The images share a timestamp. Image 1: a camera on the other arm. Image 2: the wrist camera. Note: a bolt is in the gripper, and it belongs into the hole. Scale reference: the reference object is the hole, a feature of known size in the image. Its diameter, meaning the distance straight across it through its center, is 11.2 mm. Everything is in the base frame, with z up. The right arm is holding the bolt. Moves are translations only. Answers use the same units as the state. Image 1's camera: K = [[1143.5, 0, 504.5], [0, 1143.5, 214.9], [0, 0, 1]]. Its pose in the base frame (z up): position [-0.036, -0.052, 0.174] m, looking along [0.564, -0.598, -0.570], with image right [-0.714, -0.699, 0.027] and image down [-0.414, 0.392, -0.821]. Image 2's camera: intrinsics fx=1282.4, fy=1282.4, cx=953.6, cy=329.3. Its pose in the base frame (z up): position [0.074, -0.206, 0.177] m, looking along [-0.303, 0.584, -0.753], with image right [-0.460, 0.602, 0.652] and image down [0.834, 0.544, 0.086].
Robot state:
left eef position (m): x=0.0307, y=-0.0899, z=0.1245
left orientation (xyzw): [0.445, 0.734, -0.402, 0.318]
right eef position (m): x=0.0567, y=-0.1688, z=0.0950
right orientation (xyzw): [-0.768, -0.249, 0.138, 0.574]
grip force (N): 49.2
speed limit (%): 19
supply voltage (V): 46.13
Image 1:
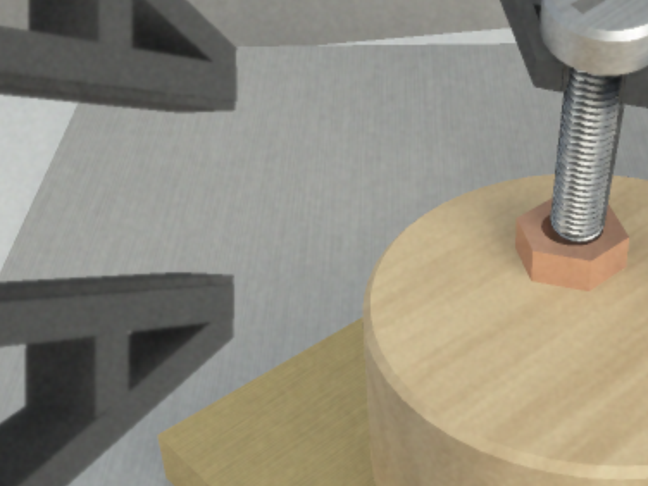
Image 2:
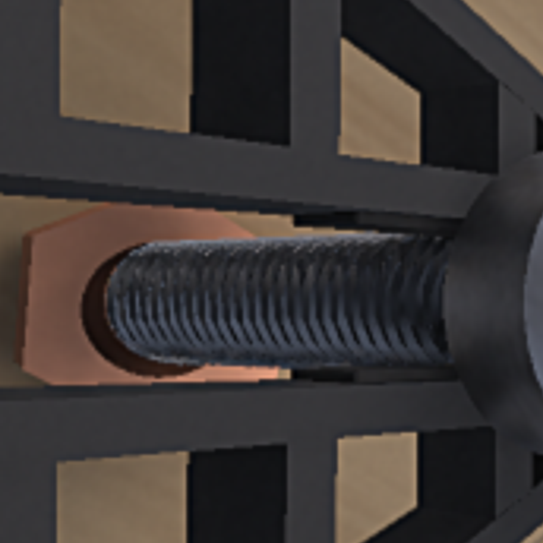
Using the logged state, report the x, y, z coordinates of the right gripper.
x=0.0567, y=-0.1688, z=0.0950

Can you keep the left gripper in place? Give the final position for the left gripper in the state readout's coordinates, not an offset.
x=0.0307, y=-0.0899, z=0.1245

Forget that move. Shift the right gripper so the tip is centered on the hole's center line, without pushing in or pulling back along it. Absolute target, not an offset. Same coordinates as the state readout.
x=0.0574, y=-0.1684, z=0.0950
